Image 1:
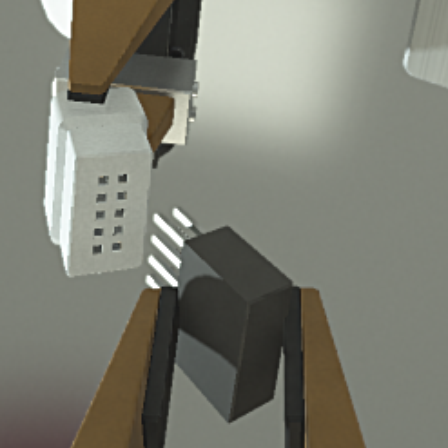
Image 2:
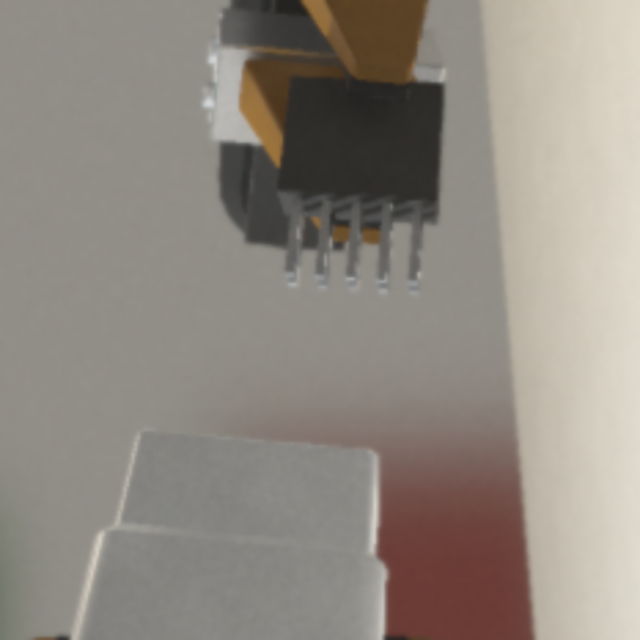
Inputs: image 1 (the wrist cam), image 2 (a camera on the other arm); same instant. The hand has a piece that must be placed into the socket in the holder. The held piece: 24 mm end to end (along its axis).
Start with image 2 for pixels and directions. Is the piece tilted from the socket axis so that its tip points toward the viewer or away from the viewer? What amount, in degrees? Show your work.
Tip at [351, 283]
20 mm back along its center line: [366, 125]
If it were straight, that would be at [366, 155]
The difference has a component of 36.6 px toward the viewer
At about 5.59 px/mm, that's 36.6 / 5.59 = 6.5 mm
Its back end leans asin(6.5 / 20) = 19° that way, so its tip points away from the viewer
So: 19 deg away
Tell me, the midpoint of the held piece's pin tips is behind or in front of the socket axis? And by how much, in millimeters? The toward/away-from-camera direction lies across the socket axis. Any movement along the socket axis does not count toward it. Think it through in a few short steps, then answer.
Image 2: tip at [351, 283], socket at [260, 472]
Image 1: tip at [162, 253], socket at [110, 214]
Let g be the gap along the axis, d the offset away from image 2's camera, and s the offset to the right in image 2
s ≈ 7.1 mm
In image 2 it looks 21.9 mm out along the axis: 0.88 g - 0.47 d + 0.01 s = 21.9
In image 1 it looks 5.7 mm across the axis (right is positive): -0.98 d + 0.21 s = 5.7
Solving: g = 22.5 mm, d = -4.3 mm
So: 4.3 mm in front
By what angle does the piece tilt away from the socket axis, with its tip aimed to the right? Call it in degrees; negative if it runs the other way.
2
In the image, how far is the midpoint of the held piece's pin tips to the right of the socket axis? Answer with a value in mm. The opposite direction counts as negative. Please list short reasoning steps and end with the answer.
Tip at [351, 283], socket at [260, 472]
Gap along the axis ≈ 22.4 mm
Pushed straight in, it lands at [331, 462]
Its miss has a component of 69.3 px to the right
Scale that way ≈ 9.78 px/mm
Offset = 69.3 / 9.78 = 7.1 mm
So: 7.1
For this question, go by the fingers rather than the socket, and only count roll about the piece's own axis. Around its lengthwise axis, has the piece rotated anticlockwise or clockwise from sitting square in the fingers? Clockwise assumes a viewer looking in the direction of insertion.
Clockwise
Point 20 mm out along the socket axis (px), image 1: [132, 288]
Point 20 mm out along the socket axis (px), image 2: [285, 314]
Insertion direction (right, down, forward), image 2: [-0.12, 0.69, -0.71]
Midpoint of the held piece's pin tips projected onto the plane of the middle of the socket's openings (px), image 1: [133, 175]
